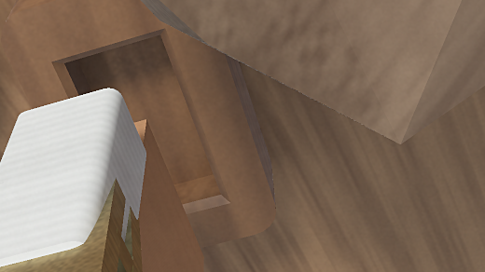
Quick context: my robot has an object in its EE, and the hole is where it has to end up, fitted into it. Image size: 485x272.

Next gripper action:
It's lined up and straight, so push it straight in.
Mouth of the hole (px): (146, 136)
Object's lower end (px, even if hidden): (145, 196)
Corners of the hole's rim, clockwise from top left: (62, 67), (159, 38), (220, 198), (134, 221)
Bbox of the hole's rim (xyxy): [62, 38, 220, 221]
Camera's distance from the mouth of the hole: 11.5 cm
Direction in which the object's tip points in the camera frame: [0.00, -0.59, 0.81]
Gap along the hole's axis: 15.4 mm
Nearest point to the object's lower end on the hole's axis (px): (137, 201)
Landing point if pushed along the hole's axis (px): (153, 132)
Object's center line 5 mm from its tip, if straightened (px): (142, 221)
